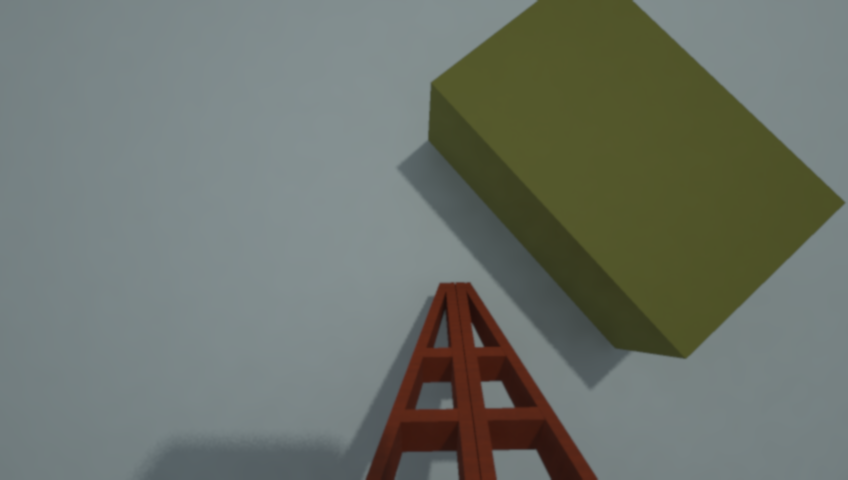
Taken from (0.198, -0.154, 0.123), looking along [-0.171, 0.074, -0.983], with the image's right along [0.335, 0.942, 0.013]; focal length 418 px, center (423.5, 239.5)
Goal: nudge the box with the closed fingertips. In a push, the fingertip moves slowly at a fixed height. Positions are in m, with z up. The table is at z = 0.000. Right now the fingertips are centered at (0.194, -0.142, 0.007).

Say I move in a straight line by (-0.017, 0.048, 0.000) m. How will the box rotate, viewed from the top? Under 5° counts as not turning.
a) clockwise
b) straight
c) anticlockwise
b
